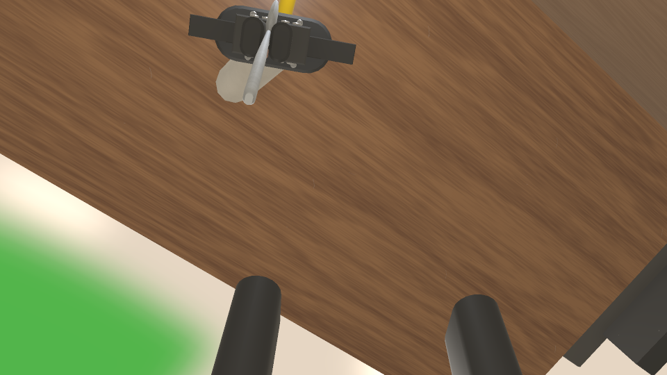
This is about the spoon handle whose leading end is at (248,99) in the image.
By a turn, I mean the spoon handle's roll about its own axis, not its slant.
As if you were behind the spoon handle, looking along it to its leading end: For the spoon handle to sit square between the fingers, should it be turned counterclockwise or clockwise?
Clockwise
